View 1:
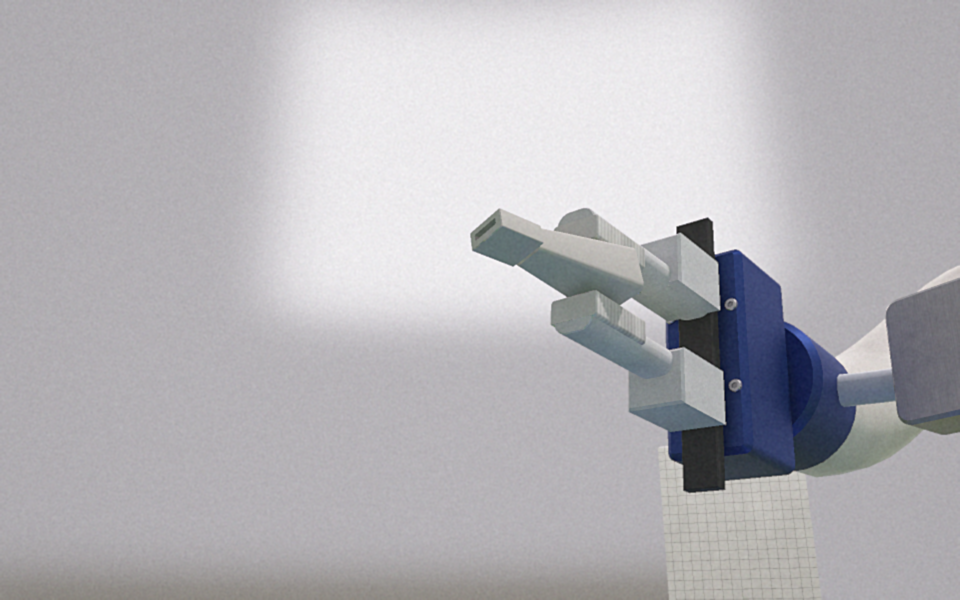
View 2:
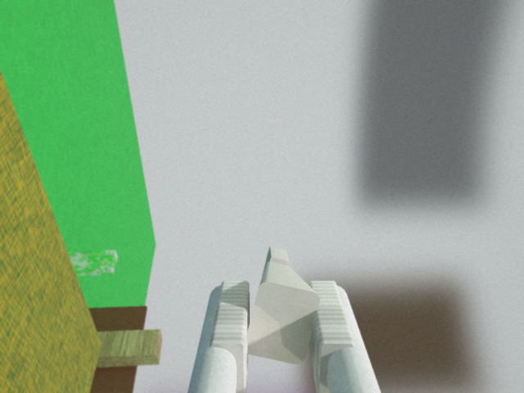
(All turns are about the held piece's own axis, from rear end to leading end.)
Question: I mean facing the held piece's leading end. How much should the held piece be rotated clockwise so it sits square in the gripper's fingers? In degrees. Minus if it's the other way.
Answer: +13

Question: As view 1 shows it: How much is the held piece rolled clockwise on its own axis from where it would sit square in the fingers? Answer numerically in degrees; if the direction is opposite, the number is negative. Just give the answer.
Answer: -13
